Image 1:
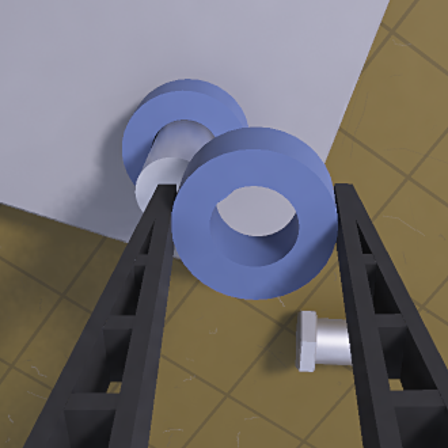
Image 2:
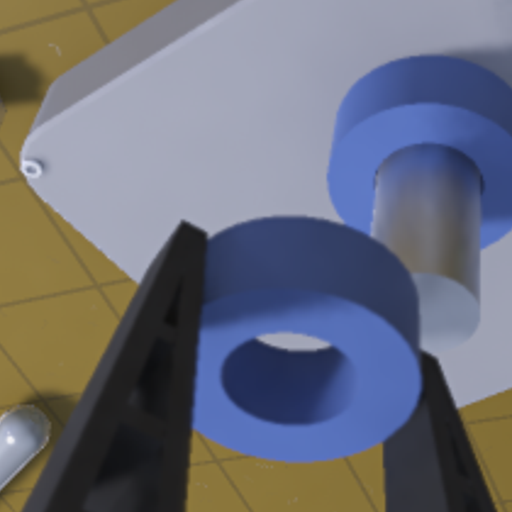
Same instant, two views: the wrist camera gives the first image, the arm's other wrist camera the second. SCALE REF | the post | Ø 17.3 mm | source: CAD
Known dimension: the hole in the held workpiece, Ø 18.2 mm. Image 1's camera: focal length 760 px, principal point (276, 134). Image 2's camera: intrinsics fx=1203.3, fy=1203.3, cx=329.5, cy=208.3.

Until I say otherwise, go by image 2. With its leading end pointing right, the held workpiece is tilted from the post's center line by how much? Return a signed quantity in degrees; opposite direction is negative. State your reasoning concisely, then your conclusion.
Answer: Leading end at (297, 305)
10 mm back along its center line: (291, 360)
If it were straight, that would be at (288, 360)
The difference has a component of 3.3 px right
At about 7.57 px/mm, that's 3.3 / 7.57 = 0.4 mm
Its rear end leans asin(0.4 / 10) = 2° that way, so its leading end points left
=> -2

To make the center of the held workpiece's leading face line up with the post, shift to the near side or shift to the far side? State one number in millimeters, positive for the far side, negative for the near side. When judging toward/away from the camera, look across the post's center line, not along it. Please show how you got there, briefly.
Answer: Image 2: leading end at (297, 305), post at (421, 314)
Image 1: leading end at (256, 199), post at (172, 192)
Let g be the gap along the axis, d the offset away from image 2's camera, and s the offset to the right in image 2
s ≈ -17.7 mm
In image 2 it looks -0.1 mm out along the axis: 0.73 g + 0.68 d + 0.05 s = -0.1
In image 1 it looks -3.8 mm out along the axis: 0.39 g - 0.61 d + 0.69 s = -3.8
Solving: g = 8.7 mm, d = -8.2 mm
=> 8.2

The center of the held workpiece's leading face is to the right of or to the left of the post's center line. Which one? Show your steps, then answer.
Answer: Leading end at (297, 305), post at (421, 314)
Gap along the axis ≈ 8.7 mm
Pushed straight on, it lands at (304, 262)
Its miss has a component of 121.9 px left
Scale that way ≈ 6.87 px/mm
Offset = 121.9 / 6.87 = 17.7 mm
=> Left
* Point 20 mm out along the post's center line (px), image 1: (161, 228)
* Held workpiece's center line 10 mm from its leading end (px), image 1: (255, 219)
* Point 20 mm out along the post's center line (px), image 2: (415, 422)
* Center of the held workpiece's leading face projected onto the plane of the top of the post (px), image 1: (257, 184)

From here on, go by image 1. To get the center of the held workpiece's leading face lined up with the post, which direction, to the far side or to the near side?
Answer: Far side

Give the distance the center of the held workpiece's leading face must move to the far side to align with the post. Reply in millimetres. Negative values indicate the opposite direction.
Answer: 5.2

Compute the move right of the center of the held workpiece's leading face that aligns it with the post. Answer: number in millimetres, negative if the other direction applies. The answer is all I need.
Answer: -18.8

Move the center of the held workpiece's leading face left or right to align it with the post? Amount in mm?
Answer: 18.8 mm left
